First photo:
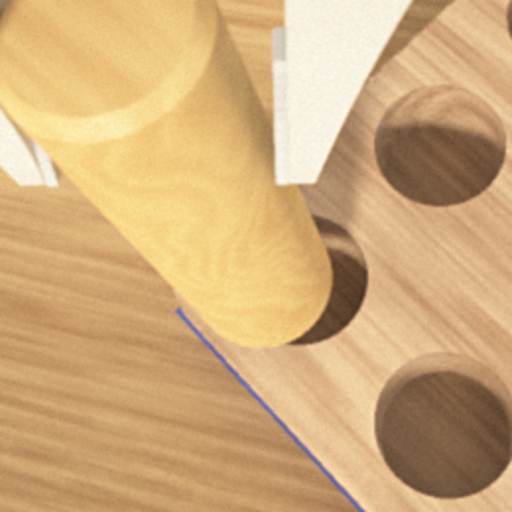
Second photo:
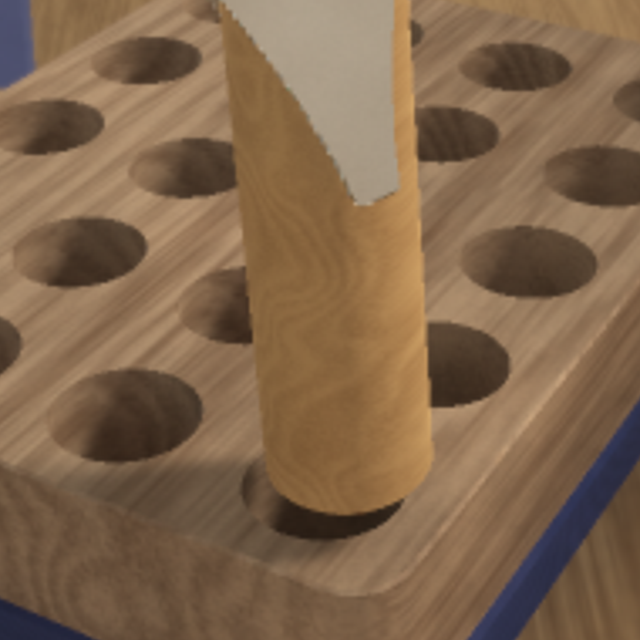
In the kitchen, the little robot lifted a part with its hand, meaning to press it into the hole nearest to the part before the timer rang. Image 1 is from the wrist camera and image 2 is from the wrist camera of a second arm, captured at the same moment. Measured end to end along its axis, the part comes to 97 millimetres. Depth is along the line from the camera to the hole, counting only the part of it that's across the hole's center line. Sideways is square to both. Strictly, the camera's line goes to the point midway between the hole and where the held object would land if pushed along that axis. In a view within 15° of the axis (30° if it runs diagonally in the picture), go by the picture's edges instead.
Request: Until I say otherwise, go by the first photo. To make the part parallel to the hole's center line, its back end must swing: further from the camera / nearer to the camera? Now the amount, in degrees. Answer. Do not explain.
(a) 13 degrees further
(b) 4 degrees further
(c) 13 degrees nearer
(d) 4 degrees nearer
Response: d

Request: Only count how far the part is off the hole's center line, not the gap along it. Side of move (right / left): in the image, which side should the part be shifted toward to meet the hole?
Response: Right

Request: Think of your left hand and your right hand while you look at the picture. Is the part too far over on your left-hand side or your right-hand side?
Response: It's too far over on the left-hand side.
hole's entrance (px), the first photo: [300, 278]
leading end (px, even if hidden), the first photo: [265, 283]
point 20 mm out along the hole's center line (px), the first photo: [287, 253]
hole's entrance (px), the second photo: [323, 485]
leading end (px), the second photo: [349, 465]
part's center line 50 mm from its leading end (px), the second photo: [329, 205]
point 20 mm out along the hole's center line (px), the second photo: [322, 384]
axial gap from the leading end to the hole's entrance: 8 mm
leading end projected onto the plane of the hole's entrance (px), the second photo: [349, 504]
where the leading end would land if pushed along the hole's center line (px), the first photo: [271, 291]

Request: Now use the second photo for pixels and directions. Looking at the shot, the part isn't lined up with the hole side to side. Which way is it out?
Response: Right

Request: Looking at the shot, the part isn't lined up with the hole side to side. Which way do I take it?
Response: Left
